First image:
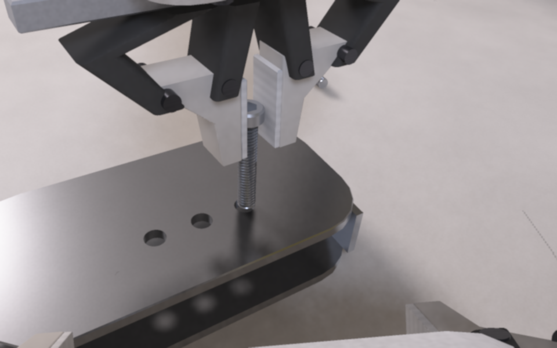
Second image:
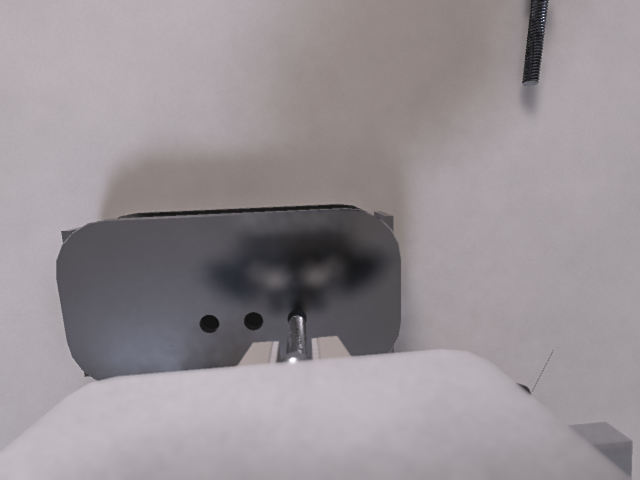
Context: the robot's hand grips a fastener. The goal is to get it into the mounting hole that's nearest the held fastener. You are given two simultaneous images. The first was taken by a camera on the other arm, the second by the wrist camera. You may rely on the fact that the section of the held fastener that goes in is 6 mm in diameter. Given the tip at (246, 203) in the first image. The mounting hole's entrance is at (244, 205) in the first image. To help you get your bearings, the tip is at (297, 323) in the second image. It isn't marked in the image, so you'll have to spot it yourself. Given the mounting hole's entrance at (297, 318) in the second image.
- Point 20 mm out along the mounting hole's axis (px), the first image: (246, 157)
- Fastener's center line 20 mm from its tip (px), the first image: (247, 153)
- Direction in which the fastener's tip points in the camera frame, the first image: [-0.05, 0.77, 0.63]
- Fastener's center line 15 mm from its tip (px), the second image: (296, 340)
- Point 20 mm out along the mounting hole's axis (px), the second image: (297, 343)
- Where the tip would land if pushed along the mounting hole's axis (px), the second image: (297, 321)
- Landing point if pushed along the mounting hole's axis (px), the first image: (246, 207)

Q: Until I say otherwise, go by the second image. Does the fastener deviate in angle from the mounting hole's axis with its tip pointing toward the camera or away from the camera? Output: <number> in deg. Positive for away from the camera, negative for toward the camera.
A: 1.4

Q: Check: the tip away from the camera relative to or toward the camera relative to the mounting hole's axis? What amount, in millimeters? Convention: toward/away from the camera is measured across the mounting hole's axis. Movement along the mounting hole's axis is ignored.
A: 1 mm away

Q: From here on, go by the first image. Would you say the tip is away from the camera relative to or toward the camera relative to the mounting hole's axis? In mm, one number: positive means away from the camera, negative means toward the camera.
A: -1

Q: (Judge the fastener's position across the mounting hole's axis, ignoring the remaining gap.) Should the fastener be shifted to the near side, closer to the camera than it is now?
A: No
